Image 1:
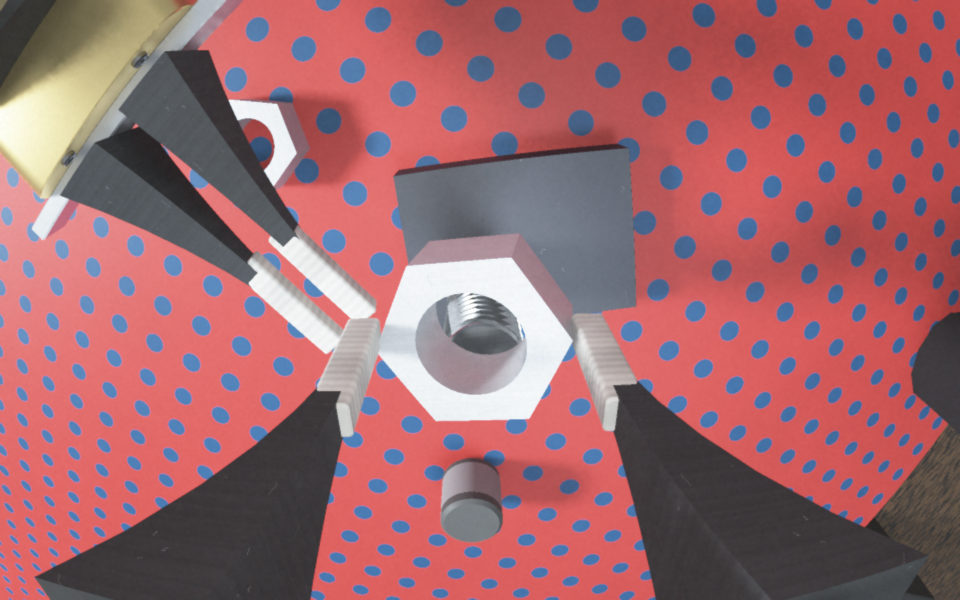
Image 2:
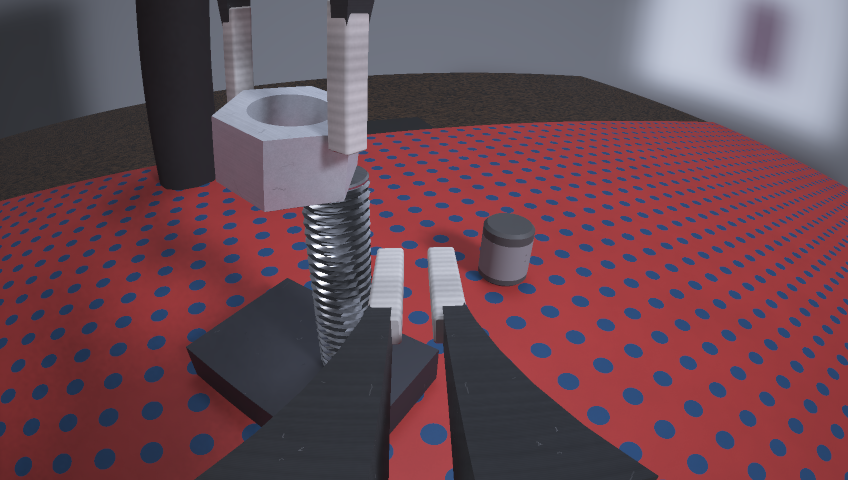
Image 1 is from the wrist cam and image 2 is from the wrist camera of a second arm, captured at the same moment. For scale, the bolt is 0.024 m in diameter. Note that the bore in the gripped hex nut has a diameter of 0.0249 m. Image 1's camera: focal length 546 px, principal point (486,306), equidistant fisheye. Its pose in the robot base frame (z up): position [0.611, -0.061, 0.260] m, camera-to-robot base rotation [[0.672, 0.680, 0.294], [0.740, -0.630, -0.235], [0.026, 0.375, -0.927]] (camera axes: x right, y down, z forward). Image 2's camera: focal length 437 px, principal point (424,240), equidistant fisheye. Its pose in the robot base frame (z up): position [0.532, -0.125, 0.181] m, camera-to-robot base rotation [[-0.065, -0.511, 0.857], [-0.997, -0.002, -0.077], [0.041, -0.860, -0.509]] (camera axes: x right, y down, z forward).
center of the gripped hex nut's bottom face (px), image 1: (484,310)
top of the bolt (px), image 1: (483,362)
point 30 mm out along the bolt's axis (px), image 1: (486,423)
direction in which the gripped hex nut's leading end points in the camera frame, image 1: [0.14, -0.37, 0.92]
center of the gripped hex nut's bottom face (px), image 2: (288,172)
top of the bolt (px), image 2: (334,174)
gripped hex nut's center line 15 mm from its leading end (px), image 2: (290,126)
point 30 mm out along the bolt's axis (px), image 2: (331,84)
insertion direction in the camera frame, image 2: [-0.04, 0.86, 0.51]
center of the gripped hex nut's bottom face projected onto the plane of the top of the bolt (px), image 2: (290,191)
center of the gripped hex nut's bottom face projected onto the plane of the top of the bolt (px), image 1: (483,301)

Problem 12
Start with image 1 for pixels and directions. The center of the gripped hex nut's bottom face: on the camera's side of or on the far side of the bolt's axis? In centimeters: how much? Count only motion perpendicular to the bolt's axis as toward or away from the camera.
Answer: 1.79 cm to the camera's side

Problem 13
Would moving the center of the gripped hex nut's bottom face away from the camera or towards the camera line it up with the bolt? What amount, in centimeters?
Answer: 1.79 cm away

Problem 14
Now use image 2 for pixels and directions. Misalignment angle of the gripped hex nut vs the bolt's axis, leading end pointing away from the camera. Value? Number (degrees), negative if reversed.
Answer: 8

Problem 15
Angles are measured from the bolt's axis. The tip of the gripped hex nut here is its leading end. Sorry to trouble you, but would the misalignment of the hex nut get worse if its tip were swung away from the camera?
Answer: Yes
